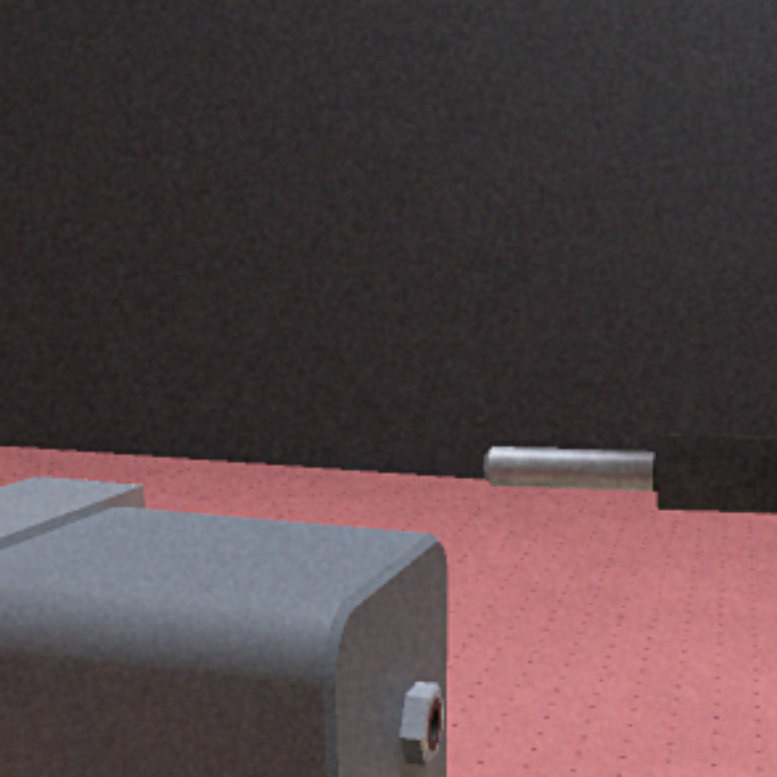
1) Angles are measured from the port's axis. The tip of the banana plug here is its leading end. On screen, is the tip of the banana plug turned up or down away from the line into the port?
down
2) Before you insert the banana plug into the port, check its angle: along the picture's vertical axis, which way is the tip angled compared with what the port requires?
Down
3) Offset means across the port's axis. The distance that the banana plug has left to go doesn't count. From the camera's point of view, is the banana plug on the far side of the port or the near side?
The near side
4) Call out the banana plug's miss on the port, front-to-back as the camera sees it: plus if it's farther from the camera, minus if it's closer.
-22.6 mm
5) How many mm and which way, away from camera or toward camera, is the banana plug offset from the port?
22.6 mm toward the camera.
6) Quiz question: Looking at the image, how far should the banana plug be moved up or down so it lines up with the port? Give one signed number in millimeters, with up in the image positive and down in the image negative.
-29.5 mm
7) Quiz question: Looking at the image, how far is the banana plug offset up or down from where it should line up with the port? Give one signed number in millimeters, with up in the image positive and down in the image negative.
+29.5 mm
